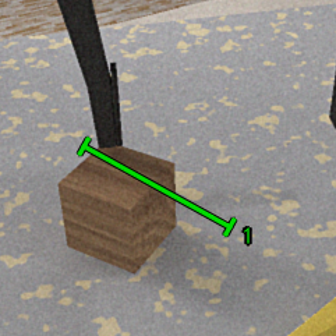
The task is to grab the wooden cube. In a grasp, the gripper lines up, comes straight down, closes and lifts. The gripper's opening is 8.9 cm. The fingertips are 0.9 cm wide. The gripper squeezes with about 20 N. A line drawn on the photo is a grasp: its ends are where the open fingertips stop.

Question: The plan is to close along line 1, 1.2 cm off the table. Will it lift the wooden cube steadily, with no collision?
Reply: No.
